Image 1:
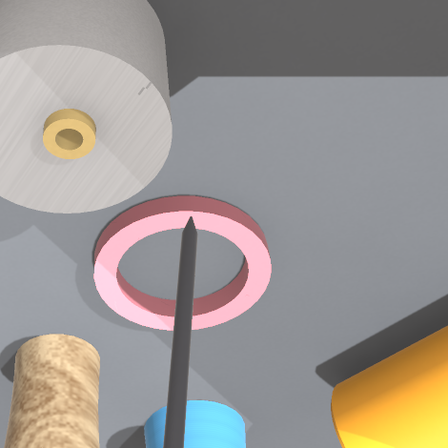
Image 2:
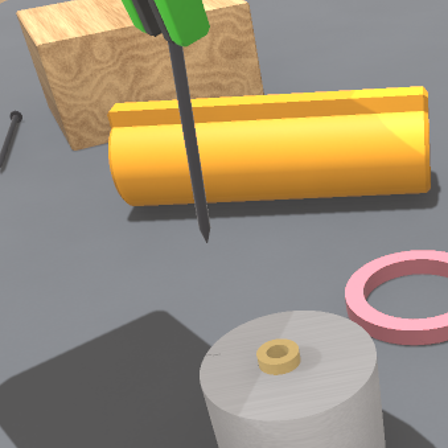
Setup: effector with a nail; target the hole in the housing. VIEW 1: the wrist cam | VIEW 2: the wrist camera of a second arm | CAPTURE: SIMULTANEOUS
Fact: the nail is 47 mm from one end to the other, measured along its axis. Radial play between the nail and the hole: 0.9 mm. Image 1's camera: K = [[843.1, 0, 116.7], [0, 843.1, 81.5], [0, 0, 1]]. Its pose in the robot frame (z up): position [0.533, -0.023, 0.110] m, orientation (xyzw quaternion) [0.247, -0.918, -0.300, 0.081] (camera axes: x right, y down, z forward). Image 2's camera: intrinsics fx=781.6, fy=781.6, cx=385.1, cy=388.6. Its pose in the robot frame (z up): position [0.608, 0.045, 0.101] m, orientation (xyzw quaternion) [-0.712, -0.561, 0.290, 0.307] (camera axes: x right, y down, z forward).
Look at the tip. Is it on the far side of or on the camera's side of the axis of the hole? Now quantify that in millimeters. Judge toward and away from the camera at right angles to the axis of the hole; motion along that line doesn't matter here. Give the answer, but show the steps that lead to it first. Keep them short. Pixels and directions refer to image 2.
Image 2: tip at (207, 242), hole at (277, 351)
Image 1: tip at (191, 216), hole at (69, 139)
Let g be the gap along the axis, d the offset away from image 2's camera, and s the offset to the right in image 2
s ≈ -7.4 mm
In image 2 it looks 19.8 mm out along the axis: 0.81 g + 0.59 d + 0.02 s = 19.8
In image 1 it looks 15.1 mm across the axis (right is positive): 0.93 d - 0.37 s = 15.1
Solving: g = 14.9 mm, d = 13.3 mm
Final answer: 13.3 mm to the far side
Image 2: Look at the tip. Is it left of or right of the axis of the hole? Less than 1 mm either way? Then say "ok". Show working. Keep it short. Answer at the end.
Tip at (207, 242), hole at (277, 351)
Gap along the axis ≈ 15.0 mm
Pushed straight in, it lands at (225, 316)
Its miss has a component of 43.7 px left
Scale that way ≈ 5.89 px/mm
Offset = 43.7 / 5.89 = 7.4 mm
Final answer: Left
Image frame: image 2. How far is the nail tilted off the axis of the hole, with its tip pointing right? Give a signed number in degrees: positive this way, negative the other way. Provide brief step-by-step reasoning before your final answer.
Tip at (207, 242)
30 mm back along its center line: (177, 60)
If it were straight, that would be at (161, 54)
The difference has a component of 15.3 px right
At about 7.3 px/mm, that's 15.3 / 7.3 = 2.1 mm
Its rear end leans asin(2.1 / 30) = 4° that way, so its tip points left
Final answer: -4
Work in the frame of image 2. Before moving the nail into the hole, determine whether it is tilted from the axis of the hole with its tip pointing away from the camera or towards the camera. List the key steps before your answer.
Tip at (207, 242)
30 mm back along its center line: (177, 60)
If it were straight, that would be at (161, 54)
The difference has a component of 6.7 px towards the camera
At about 2.12 px/mm, that's 6.7 / 2.12 = 3.2 mm
Its rear end leans asin(3.2 / 30) = 6° that way, so its tip points away from the camera
Final answer: Away
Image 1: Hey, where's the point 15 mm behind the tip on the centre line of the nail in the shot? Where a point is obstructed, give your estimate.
(183, 320)
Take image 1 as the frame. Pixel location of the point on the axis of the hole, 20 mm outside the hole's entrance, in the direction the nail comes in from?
(61, 251)
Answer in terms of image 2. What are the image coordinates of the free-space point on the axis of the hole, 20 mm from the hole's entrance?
(256, 245)
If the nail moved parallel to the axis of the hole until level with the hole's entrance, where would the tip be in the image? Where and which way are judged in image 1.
(183, 136)
